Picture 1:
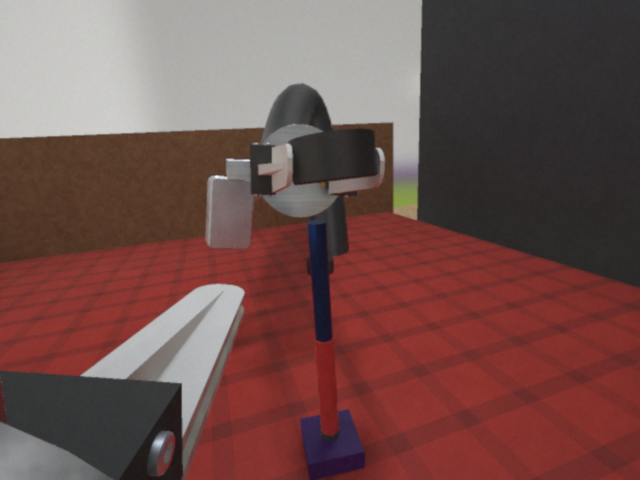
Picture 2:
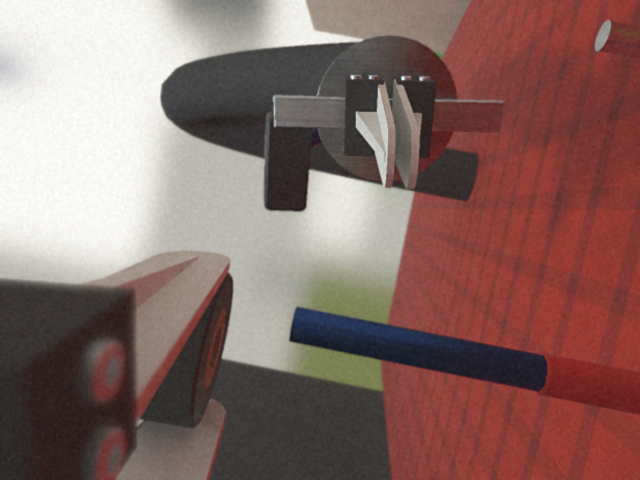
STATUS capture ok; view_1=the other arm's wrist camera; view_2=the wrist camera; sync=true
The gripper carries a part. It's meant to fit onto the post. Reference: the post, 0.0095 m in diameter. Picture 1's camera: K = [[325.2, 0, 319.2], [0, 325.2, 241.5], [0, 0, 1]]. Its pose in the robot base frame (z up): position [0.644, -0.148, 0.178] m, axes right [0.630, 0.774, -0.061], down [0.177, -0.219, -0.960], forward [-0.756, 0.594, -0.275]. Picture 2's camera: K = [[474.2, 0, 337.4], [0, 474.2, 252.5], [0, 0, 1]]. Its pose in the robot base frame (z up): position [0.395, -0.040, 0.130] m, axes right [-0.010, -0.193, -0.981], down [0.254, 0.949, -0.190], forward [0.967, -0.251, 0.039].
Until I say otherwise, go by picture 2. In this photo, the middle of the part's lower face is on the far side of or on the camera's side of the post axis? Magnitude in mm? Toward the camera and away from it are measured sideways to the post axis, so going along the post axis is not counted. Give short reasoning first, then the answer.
Picture 2: leading end at (215, 348), post at (293, 323)
Picture 1: leading end at (335, 180), post at (316, 222)
Let g be the gap along the axis, d the offset away from picture 2's camera, and s the offset downward in picture 2
s ≈ 10.2 mm
In picture 2 it looks 18.9 mm out along the axis: 0.99 g - 0.1 d = 18.9
In picture 1 it looks 10.3 mm across the axis (right is positive): 0.57 d + 0.82 s = 10.3
Solving: g = 19.4 mm, d = 3.4 mm
Answer: Far side, 3.4 mm
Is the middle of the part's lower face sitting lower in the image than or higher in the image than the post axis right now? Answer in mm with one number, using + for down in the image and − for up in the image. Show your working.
Leading end at (215, 348), post at (293, 323)
Gap along the axis ≈ 19.3 mm
Pushed straight on, it lands at (286, 362)
Its miss has a component of 39.4 px down in the image
Scale that way ≈ 3.87 px/mm
Offset = 39.4 / 3.87 = 10.2 mm
Answer: 10.2
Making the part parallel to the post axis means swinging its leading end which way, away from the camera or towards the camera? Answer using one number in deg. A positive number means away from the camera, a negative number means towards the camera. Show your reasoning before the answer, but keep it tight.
Leading end at (215, 348)
10 mm back along its center line: (178, 341)
If it were straight, that would be at (179, 340)
The difference has a component of 1.5 px towards the camera
At about 1.23 px/mm, that's 1.5 / 1.23 = 1.2 mm
Its tail end leans asin(1.2 / 10) = 7° that way, so its leading end points away from the camera
Answer: -7
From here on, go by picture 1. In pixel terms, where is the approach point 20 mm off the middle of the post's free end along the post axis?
(314, 181)
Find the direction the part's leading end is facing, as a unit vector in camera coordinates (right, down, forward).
[0.12, 0.98, 0.17]
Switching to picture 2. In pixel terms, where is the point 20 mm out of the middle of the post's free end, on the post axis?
(219, 309)
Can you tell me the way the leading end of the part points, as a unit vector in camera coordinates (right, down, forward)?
[0.98, 0.20, 0.08]
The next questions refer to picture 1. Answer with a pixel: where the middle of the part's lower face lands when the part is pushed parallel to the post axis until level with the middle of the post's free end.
(337, 219)
